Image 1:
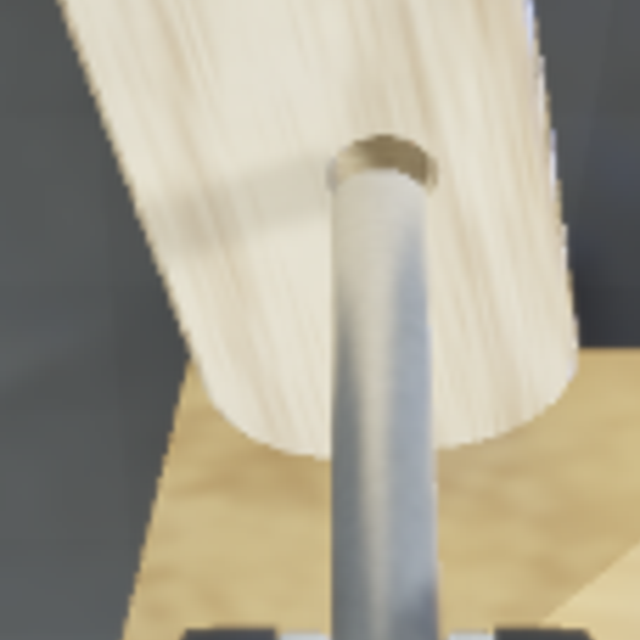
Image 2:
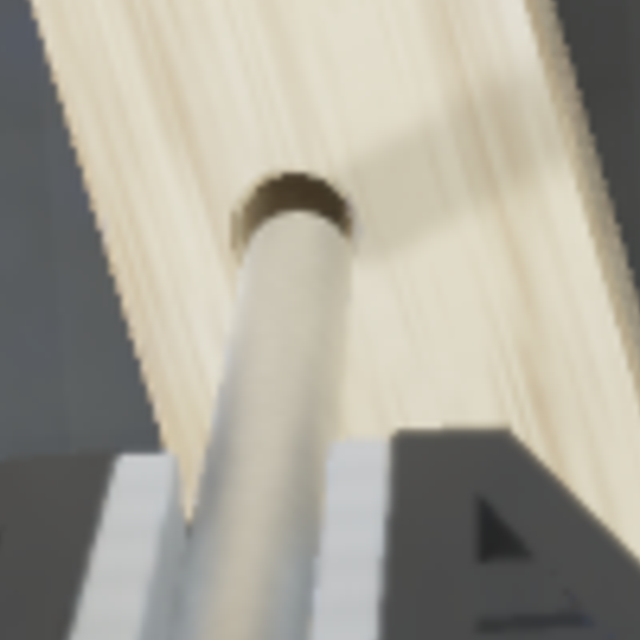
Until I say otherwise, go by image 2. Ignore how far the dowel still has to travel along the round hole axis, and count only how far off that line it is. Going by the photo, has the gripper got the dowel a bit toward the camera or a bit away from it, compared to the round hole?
A bit away from the camera, 0.7 mm.
